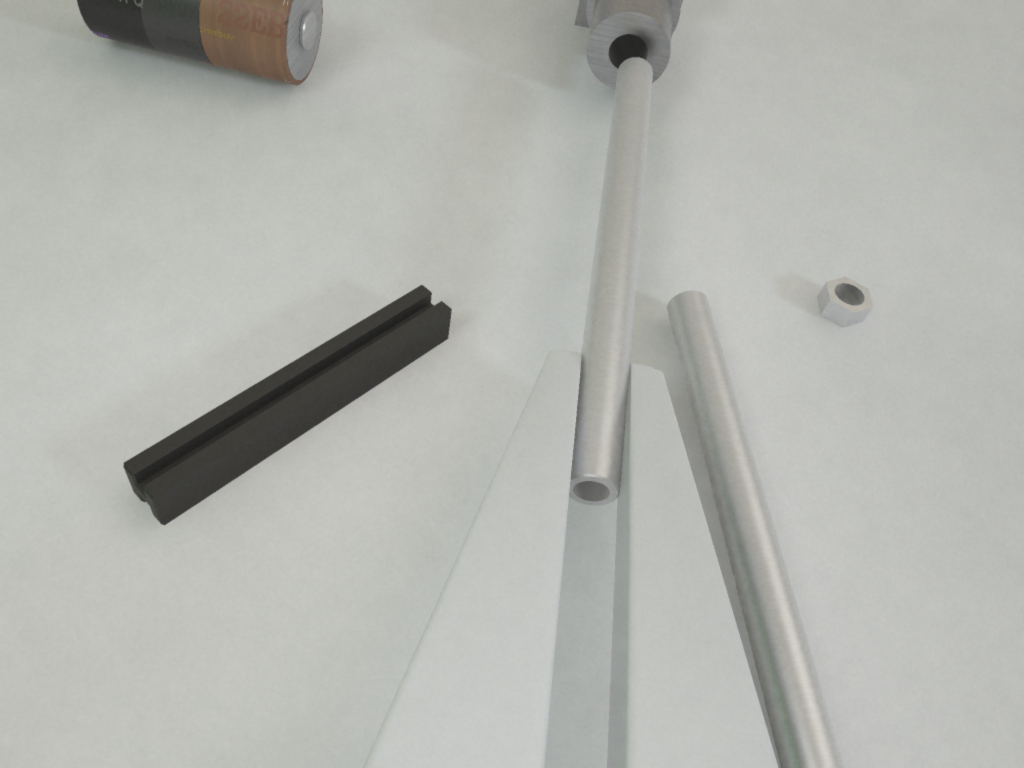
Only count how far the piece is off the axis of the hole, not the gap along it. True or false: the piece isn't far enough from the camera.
False

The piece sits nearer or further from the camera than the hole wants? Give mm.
Further, 1 mm.

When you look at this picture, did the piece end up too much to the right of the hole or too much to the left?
right

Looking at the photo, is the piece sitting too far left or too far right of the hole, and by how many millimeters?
Too far right, 2 mm

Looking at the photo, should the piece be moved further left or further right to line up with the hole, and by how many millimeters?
Further left, 2 mm
